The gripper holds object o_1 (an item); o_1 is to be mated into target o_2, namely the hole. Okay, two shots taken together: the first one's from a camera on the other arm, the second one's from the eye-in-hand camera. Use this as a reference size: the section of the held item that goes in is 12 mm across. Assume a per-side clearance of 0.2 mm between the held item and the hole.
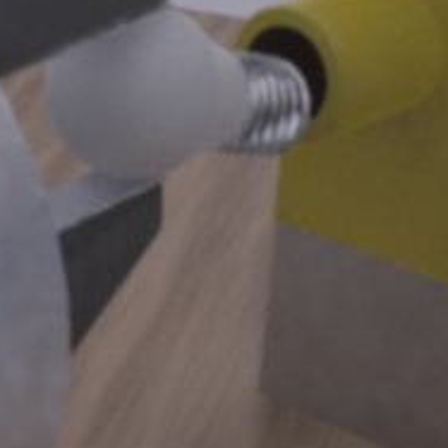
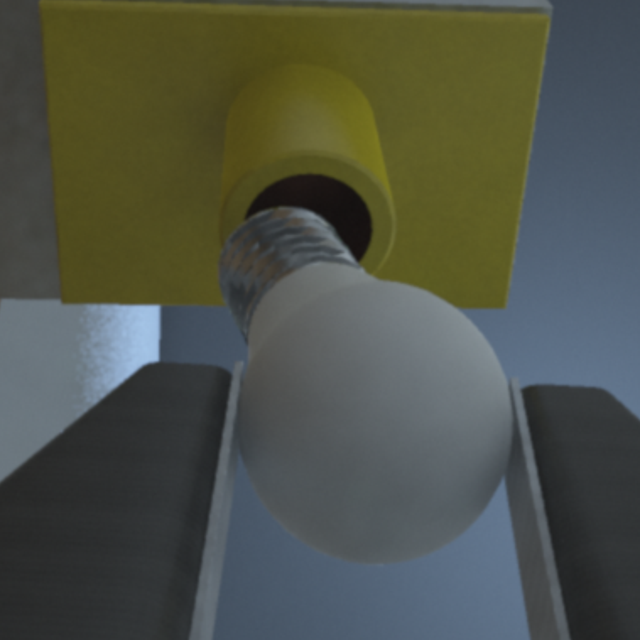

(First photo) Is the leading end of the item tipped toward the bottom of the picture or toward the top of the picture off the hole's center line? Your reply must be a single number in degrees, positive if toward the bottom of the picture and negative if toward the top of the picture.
16
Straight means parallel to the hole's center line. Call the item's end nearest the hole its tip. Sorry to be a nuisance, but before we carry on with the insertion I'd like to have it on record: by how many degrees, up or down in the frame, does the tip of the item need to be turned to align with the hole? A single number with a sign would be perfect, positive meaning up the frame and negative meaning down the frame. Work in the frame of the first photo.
+16°
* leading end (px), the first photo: [271, 108]
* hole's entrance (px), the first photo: [285, 76]
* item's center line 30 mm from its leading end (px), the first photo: [101, 84]
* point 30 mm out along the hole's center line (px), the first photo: [122, 127]
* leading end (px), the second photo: [277, 262]
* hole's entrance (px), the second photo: [308, 230]
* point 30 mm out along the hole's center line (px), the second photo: [324, 451]
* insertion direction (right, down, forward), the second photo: [-0.06, -0.45, 0.89]
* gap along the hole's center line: 3.7 mm
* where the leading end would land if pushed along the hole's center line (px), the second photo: [277, 241]
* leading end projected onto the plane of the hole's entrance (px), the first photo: [290, 102]
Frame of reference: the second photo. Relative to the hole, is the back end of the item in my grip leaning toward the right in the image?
Yes
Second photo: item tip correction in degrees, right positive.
16
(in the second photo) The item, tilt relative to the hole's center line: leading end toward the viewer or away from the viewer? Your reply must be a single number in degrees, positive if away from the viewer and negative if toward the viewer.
4
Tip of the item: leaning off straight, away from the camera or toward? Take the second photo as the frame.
Away
